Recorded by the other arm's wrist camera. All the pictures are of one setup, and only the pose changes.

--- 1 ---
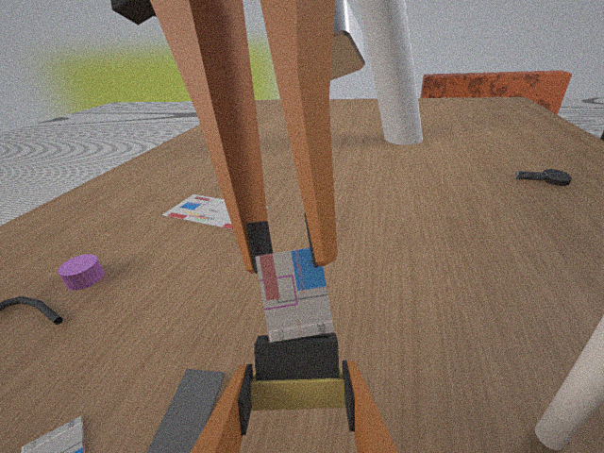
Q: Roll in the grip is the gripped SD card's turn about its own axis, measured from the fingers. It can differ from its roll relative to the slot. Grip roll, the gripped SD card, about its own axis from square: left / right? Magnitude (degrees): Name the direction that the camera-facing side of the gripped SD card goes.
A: Right, 23°
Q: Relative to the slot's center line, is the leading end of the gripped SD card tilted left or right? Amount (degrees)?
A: Right, 7°
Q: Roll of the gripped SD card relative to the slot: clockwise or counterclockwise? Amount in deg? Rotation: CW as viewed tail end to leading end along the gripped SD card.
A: Clockwise, 1°
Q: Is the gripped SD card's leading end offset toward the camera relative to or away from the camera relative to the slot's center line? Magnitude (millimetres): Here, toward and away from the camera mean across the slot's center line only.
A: Toward, 3.5 mm

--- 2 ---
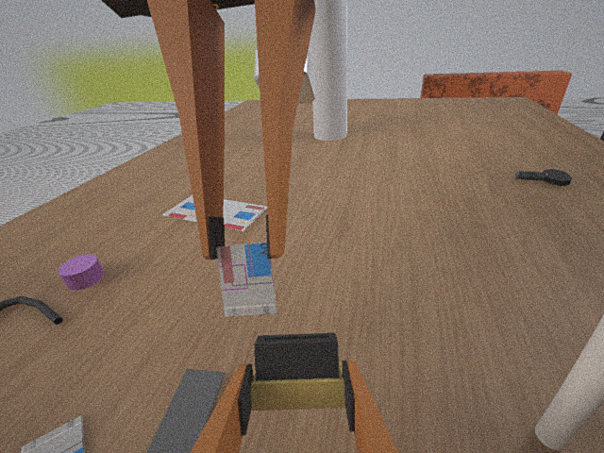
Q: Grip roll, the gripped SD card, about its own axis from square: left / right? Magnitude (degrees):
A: 0°
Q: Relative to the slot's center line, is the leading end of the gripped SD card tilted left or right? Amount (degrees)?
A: Right, 4°
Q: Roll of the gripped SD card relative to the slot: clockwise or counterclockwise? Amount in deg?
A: Clockwise, 8°
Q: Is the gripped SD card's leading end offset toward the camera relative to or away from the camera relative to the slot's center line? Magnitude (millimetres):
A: Away, 24.3 mm

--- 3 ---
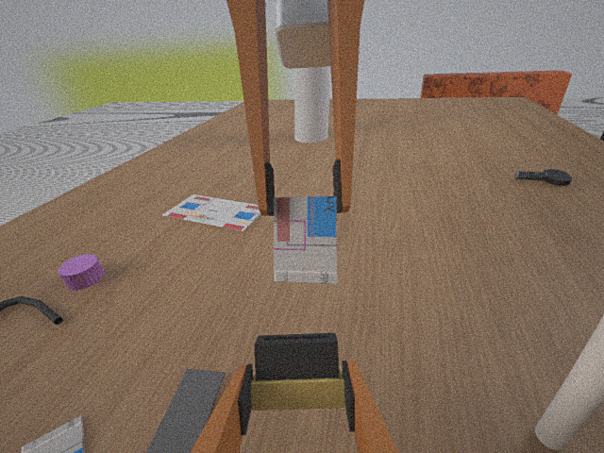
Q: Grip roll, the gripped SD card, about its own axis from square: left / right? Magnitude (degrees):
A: Left, 13°
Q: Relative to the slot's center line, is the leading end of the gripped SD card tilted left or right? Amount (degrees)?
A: Left, 2°
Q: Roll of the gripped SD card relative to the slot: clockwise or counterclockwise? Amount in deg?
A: Clockwise, 13°
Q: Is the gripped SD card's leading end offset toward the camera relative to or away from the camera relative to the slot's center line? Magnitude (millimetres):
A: Toward, 1.6 mm
